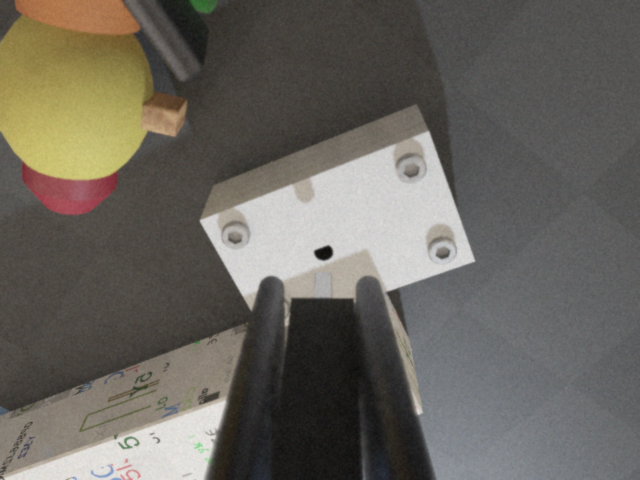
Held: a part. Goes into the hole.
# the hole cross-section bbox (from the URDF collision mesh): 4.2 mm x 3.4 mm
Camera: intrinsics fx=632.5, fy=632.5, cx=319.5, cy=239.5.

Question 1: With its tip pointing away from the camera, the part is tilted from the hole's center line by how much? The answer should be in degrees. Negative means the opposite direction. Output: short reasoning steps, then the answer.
Tip at (323, 276)
30 mm back along its center line: (320, 374)
If it were straight, that would be at (322, 377)
The difference has a component of 2.4 px nearer to the camera
At about 5.0 px/mm, that's 2.4 / 5.0 = 0.5 mm
Its tail end leans asin(0.5 / 30) = 1° that way, so its tip points further from the camera
Answer: 1
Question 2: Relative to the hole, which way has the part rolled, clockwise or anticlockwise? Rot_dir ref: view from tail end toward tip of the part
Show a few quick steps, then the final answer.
Across its tip, its midline runs from (314, 276) to (332, 276)
Matched to the hole, that would run from (314, 279) to (331, 273)
So it's rolled about 23° clockwise
Answer: Clockwise
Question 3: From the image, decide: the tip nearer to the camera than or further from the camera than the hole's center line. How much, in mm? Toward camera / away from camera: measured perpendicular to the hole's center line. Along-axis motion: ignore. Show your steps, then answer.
Tip at (323, 276), hole at (323, 252)
Gap along the axis ≈ 7.6 mm
Pushed straight in, it lands at (323, 257)
Its miss has a component of 4.8 px further from the camera
Scale that way ≈ 4.18 px/mm
Offset = 4.8 / 4.18 = 1.1 mm
Answer: 1.1 mm further
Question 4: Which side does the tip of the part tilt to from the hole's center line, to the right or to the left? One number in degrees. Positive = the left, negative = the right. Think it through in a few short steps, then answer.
Tip at (323, 276)
30 mm back along its center line: (320, 374)
If it were straight, that would be at (322, 377)
The difference has a component of 2.0 px to the left
At about 6.42 px/mm, that's 2.0 / 6.42 = 0.3 mm
Its tail end leans asin(0.3 / 30) = 1° that way, so its tip points to the right
Answer: -1
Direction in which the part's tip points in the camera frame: [0.02, -0.46, 0.89]
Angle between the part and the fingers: 12 degrees
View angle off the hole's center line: 29 degrees
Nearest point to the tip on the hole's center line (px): (323, 271)
